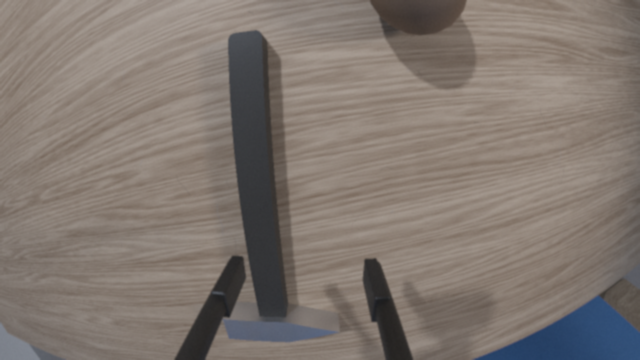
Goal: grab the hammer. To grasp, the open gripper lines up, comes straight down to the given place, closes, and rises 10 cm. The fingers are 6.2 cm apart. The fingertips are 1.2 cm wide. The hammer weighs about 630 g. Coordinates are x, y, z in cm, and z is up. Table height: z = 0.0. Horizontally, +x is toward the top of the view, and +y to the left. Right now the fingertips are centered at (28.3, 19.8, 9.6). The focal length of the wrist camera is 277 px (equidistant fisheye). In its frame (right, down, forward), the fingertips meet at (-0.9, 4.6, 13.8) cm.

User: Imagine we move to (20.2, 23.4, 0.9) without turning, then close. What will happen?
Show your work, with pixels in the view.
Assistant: Open fingertips: (241, 287) and (306, 290)
Their height above the table: 0.9 cm
Way in: clear.
The fingers overlap it by 1.2 cm from their tips.
Width at the pads: 2.6 cm
Once gripped, the pads press on it head-on.
Weight: about 630 g
Center of mass: (269, 309), 2.2 cm horizontally from the middle of where it's gripped
The pads can hold that.
Answer: It's held firmly, and lifts cleanly.

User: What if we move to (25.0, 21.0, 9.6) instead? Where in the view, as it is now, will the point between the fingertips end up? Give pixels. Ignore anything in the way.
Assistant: (286, 315)

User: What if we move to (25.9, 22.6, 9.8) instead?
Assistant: (255, 304)

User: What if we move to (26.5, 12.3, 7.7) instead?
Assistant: (426, 273)

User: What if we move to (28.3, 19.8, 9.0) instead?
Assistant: (304, 263)
